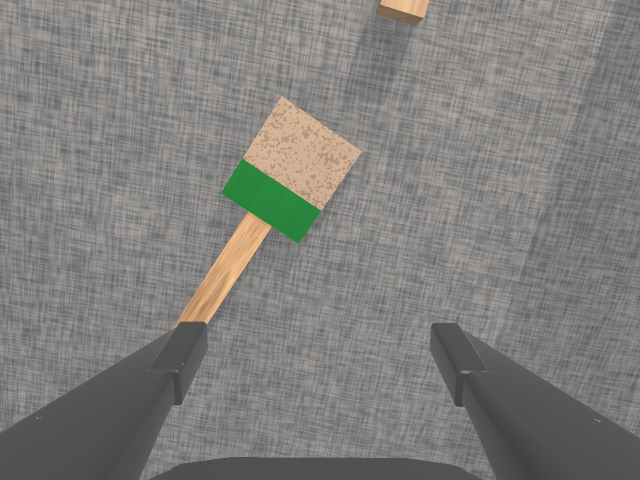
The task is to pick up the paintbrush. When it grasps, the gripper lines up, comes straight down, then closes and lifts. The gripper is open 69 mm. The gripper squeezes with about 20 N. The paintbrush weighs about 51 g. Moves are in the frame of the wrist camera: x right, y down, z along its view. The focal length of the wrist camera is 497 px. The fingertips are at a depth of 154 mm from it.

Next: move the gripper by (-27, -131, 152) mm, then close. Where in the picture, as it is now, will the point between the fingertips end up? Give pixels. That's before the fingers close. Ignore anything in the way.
(275, 76)

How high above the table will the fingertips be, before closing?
2 mm

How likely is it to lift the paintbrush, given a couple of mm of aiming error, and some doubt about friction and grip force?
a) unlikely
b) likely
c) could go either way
a

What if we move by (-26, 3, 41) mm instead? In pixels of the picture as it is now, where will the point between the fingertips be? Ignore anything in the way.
(253, 323)

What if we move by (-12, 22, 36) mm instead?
(288, 376)

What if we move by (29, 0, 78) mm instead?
(381, 304)

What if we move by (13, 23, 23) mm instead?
(356, 389)

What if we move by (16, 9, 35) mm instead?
(361, 343)

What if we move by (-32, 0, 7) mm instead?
(221, 332)

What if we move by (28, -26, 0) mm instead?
(408, 254)

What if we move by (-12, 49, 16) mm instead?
(284, 472)
